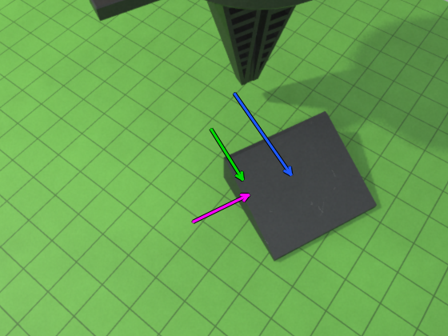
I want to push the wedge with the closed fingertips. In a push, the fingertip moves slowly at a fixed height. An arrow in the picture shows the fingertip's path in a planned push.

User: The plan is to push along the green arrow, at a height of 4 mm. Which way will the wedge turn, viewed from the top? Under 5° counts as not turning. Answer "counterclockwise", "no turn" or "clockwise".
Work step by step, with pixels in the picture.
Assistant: The push goes from (211, 129) to (242, 179).
In the picture, it goes mostly down.
The center of mass is at (292, 175).
The push's line passes left of the center of mass.
Pushing down, left of the center of mass, turns it counterclockwise.
Answer: counterclockwise
